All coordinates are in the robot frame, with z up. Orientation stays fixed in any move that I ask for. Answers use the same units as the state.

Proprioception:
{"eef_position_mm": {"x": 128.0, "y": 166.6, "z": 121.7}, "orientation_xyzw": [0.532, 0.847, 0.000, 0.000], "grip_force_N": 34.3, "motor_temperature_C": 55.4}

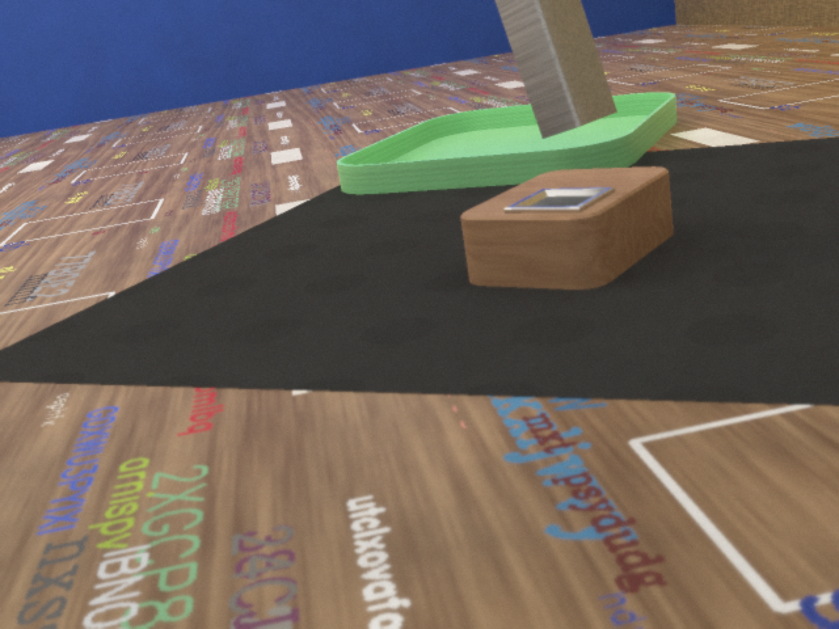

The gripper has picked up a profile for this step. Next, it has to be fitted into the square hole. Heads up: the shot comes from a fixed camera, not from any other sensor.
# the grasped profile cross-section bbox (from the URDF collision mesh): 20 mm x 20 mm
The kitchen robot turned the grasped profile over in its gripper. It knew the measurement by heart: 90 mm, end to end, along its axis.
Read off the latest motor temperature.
55.4 C

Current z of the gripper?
121.7

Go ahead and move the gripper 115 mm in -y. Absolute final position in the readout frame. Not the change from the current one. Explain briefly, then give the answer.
Now at {"x": 128.0, "y": 166.6, "z": 121.7}
Move by {"x": 0.0, "y": -115.0, "z": 0.0}
x: 128.0 + 0.0 = 128.0
y: 166.6 - 115.0 = 51.6
z: 121.7 + 0.0 = 121.7
=> {"x": 128.0, "y": 51.6, "z": 121.7}
